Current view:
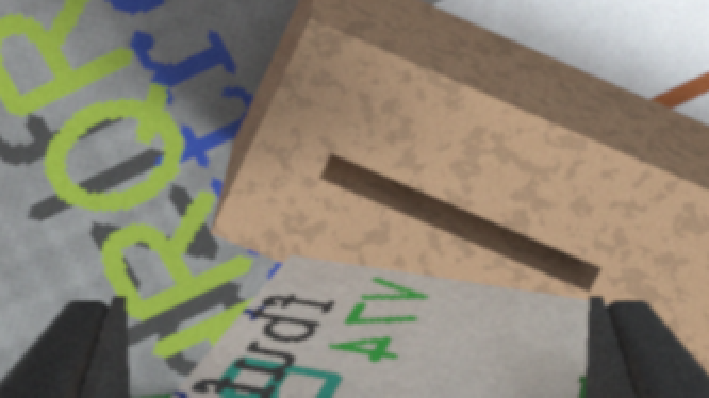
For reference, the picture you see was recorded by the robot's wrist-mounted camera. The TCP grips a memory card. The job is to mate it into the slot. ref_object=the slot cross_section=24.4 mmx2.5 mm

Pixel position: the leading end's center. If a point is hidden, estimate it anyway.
(445, 291)

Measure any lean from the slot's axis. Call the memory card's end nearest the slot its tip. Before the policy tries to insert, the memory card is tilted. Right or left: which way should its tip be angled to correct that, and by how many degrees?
Left, 15 degrees

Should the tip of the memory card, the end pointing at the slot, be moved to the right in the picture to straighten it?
No

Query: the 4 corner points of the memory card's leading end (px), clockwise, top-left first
(291, 253), (612, 302), (611, 331), (291, 280)

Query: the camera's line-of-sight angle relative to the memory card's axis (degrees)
28

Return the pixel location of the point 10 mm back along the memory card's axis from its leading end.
(411, 357)

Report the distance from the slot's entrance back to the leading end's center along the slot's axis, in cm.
1.08

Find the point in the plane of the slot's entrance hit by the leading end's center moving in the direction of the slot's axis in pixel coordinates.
(438, 215)

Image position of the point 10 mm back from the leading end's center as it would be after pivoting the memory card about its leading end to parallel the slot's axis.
(453, 379)

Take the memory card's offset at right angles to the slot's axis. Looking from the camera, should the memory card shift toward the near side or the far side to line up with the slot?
Far side

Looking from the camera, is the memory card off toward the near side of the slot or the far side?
Near side

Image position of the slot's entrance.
(461, 223)

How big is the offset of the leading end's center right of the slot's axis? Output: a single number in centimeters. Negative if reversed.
-0.18

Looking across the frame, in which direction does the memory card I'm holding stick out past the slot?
To the left.

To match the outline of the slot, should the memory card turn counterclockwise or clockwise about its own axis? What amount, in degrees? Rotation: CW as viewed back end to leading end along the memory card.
24 degrees clockwise

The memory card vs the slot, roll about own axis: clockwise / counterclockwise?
counterclockwise

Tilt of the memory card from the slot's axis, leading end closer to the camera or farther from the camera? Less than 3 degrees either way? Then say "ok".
farther

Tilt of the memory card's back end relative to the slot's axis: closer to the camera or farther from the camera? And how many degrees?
9 degrees closer

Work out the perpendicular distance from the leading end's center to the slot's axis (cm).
0.20
